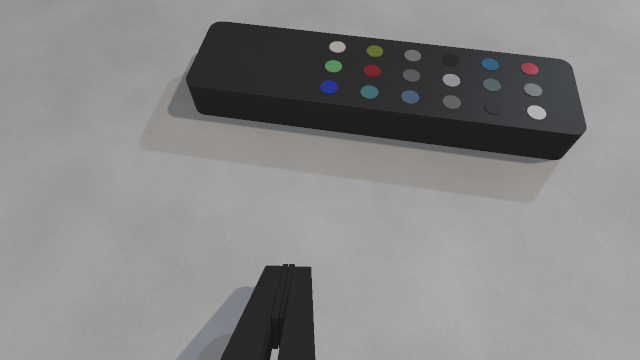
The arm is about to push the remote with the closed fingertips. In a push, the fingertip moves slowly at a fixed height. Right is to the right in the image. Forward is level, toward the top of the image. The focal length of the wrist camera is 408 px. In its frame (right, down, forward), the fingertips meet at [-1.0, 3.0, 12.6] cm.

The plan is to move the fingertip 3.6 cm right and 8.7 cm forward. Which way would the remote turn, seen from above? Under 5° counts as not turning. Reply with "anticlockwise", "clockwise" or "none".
none

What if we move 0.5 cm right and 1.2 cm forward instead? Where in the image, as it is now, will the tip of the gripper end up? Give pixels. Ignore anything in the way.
[307, 239]

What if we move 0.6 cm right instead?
[309, 277]

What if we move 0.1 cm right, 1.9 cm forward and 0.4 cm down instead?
[294, 226]
